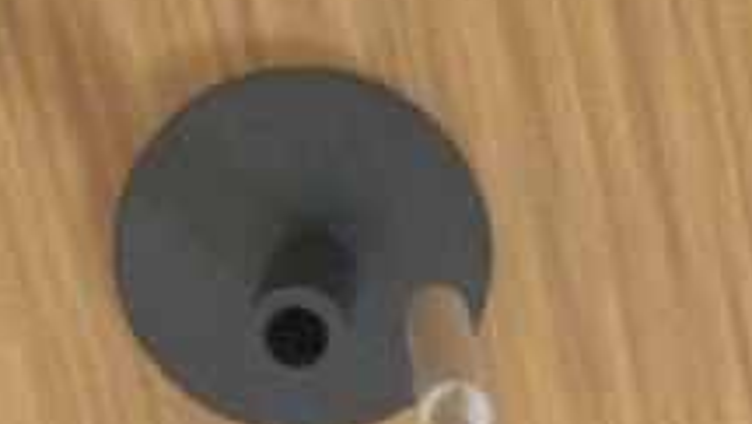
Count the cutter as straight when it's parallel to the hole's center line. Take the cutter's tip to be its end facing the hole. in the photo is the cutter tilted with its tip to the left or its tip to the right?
left

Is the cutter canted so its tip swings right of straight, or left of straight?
Left

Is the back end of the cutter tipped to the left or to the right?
right

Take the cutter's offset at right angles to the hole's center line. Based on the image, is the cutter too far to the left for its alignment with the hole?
No

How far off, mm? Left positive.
-17 mm

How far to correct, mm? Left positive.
17 mm

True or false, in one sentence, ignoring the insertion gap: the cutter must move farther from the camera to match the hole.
True, it must move farther from the camera.

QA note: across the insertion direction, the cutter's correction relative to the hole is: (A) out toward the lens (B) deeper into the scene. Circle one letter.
B
